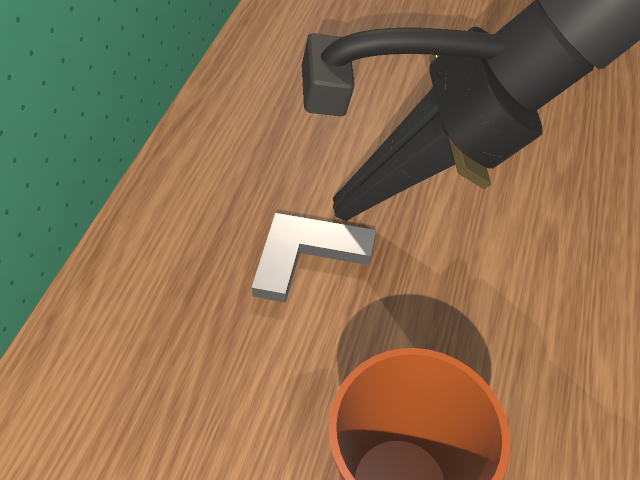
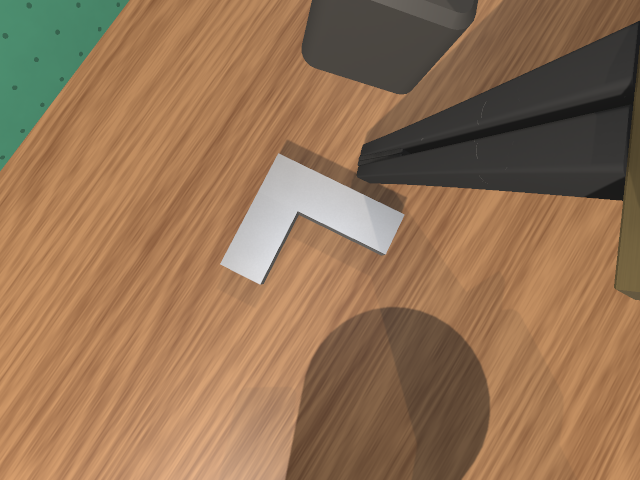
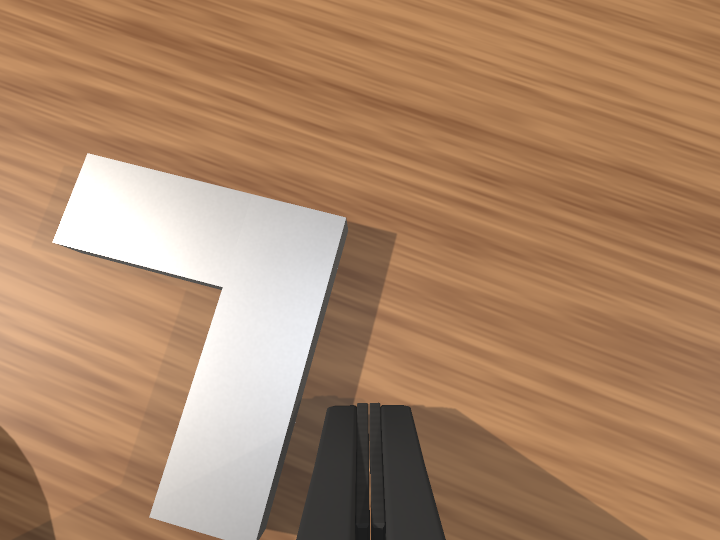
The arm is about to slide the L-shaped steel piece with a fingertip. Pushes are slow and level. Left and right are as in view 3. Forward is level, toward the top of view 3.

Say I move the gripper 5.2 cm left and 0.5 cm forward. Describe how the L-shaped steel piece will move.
It slides, and turns clockwise by about 45° (seen from above).
